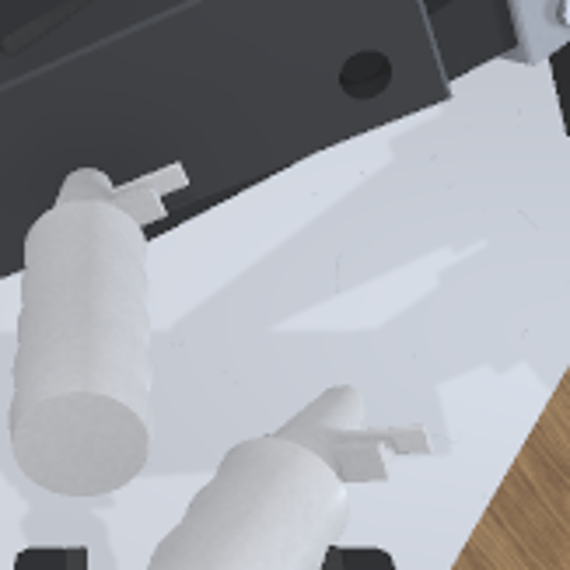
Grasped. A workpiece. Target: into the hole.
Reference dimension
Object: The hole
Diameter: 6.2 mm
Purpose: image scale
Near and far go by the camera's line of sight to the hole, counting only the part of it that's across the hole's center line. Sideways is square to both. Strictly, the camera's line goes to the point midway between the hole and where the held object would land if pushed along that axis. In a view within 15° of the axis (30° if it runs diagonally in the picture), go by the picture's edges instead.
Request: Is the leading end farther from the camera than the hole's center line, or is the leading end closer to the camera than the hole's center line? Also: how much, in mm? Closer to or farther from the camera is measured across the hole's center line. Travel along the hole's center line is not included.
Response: Farther, 23.3 mm

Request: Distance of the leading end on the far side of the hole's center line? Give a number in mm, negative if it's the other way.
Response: 23.3

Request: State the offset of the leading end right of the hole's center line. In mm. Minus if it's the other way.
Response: -11.4

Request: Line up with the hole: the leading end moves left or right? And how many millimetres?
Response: Right, 11.4 mm

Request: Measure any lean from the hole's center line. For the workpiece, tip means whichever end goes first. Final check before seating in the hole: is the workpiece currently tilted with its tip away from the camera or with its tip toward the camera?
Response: It is tilted with its tip 13° away from the camera.

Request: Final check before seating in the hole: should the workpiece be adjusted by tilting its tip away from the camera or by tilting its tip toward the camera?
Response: It should be adjusted by tilting its tip 13° toward the camera.

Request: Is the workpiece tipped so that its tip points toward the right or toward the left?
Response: Its tip points toward the right.

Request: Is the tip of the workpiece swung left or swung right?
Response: It's swung right.
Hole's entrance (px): x=365, y=75
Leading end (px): x=348, y=397
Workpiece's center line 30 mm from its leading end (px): x=245, y=550
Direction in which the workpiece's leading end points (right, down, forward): [0.48, -0.55, 0.69]
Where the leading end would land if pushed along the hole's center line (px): x=318, y=261
